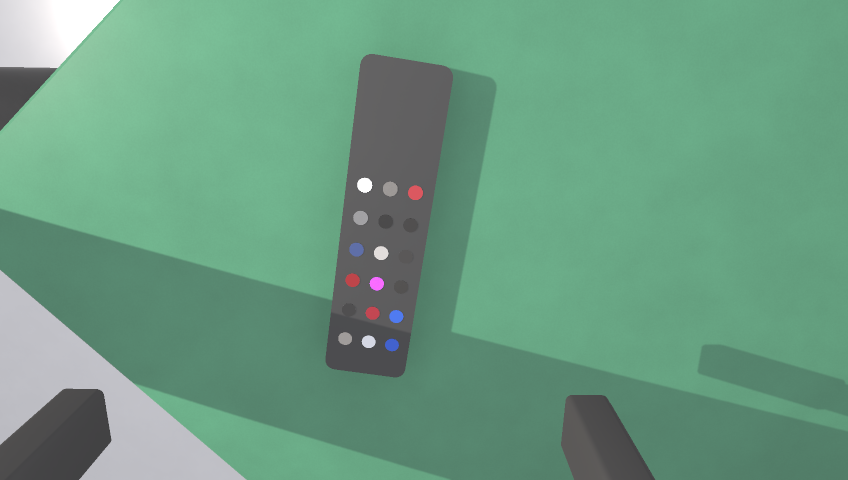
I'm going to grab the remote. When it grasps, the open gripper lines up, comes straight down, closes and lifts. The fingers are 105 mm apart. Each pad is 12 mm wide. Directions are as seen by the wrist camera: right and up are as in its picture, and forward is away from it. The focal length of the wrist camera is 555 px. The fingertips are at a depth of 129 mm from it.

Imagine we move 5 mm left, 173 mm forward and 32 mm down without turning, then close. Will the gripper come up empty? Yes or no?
Yes

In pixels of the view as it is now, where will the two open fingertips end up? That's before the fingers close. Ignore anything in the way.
[280, 373] and [473, 375]

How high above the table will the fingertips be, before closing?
4 mm

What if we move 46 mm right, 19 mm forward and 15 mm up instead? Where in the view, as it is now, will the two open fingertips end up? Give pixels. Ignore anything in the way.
[322, 338] and [716, 344]

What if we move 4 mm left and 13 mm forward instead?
[124, 399] and [535, 404]
